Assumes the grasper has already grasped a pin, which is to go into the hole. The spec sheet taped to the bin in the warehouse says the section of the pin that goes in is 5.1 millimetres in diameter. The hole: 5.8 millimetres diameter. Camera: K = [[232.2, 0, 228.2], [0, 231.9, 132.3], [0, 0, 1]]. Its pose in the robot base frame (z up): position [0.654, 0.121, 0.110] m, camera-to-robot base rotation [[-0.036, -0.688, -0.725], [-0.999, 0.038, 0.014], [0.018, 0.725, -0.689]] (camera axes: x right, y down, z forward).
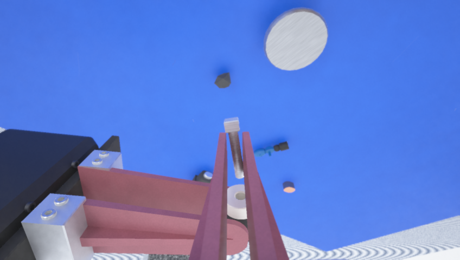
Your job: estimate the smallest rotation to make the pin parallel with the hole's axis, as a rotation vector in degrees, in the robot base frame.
[-2, -9, -6]
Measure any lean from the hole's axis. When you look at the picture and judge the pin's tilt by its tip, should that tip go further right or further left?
The tip should go further left.
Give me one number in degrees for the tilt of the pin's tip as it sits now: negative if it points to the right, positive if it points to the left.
-7°
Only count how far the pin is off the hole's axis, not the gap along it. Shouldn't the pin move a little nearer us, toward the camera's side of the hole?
Yes
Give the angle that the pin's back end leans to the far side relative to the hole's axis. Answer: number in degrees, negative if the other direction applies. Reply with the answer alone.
9
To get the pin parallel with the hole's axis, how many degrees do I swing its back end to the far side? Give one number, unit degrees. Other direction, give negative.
-9
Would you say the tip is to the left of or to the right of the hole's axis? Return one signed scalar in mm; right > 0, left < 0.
0.0
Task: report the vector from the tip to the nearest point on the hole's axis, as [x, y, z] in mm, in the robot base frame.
[2.2, 0.2, 6.1]
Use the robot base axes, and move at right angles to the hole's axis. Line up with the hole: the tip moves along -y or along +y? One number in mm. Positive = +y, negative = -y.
0.2
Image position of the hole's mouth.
(240, 195)
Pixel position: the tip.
(240, 176)
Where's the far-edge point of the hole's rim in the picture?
(240, 191)
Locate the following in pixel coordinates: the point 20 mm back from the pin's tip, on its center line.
(234, 142)
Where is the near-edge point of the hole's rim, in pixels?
(240, 199)
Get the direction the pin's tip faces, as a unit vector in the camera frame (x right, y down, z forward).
[0.16, 0.94, 0.30]
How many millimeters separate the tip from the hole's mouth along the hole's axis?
7.4 mm
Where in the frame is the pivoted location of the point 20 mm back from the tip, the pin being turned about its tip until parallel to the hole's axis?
(239, 144)
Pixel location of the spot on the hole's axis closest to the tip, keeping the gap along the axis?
(240, 184)
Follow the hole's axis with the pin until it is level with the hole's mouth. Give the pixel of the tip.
(240, 187)
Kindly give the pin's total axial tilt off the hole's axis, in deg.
11
